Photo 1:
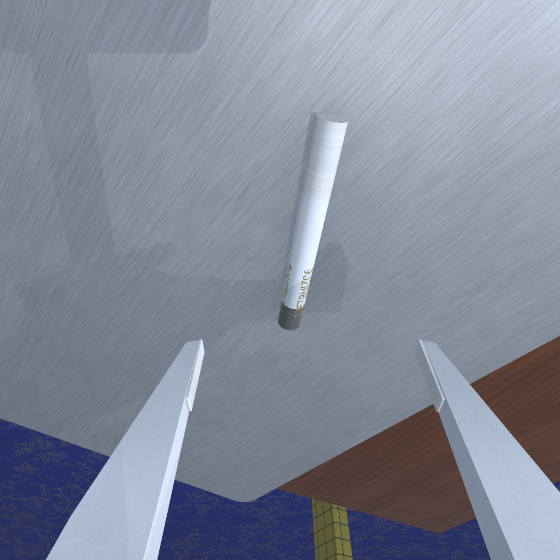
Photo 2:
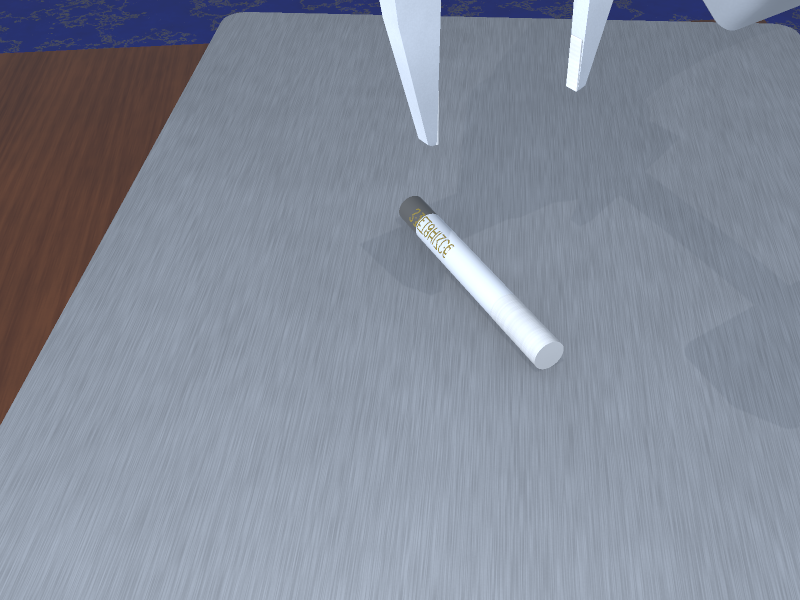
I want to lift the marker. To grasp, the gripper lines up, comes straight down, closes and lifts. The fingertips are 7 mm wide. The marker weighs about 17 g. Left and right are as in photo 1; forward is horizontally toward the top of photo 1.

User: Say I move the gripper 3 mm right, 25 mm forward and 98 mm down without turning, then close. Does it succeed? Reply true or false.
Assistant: true

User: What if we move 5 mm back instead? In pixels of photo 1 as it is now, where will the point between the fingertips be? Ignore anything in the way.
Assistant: (308, 355)

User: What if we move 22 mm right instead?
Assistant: (367, 345)

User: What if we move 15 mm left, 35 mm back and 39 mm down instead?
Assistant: (273, 336)

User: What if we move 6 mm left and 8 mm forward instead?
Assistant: (295, 331)

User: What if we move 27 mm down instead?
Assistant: (306, 298)

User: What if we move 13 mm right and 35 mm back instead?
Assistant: (336, 401)

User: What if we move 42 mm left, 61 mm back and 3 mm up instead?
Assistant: (214, 440)

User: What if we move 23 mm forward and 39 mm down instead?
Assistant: (307, 237)
